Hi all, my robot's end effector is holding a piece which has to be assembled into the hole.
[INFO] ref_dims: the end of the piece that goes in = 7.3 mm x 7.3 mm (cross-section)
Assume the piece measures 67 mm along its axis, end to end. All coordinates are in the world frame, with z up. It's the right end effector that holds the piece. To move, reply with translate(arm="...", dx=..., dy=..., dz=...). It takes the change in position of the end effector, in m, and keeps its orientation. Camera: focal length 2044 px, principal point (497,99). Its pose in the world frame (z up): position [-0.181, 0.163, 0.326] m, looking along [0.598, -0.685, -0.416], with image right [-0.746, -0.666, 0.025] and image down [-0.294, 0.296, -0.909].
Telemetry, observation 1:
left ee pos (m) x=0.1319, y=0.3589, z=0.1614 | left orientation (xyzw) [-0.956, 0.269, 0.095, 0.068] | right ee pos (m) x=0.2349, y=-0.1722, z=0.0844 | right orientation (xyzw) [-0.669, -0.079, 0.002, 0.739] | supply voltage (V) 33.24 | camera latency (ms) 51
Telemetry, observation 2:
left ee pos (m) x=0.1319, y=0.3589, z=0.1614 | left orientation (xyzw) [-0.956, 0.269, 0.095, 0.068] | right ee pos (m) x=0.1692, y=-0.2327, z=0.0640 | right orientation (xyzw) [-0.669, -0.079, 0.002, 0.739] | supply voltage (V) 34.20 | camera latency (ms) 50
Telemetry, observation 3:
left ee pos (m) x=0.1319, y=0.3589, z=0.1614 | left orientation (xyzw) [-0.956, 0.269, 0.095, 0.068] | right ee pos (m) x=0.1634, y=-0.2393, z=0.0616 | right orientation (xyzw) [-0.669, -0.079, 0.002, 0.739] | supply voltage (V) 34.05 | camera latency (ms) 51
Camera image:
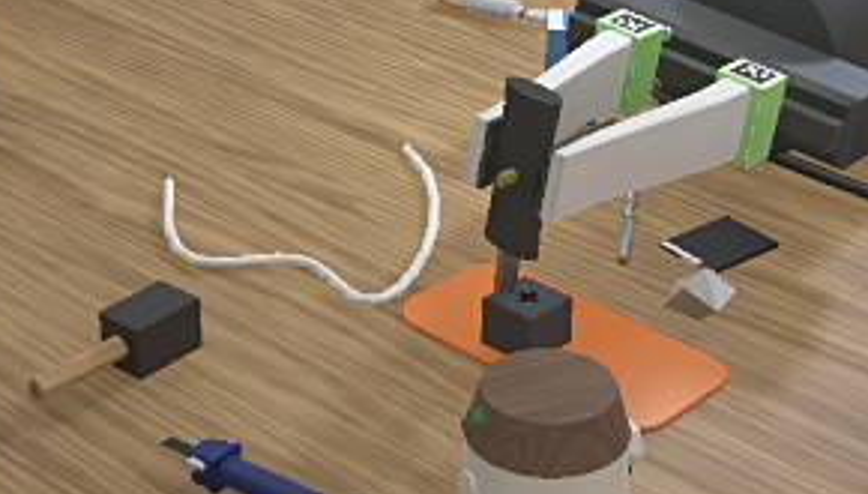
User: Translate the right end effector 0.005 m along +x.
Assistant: translate(arm="right", dx=0.0050, dy=0.0000, dz=0.0000)
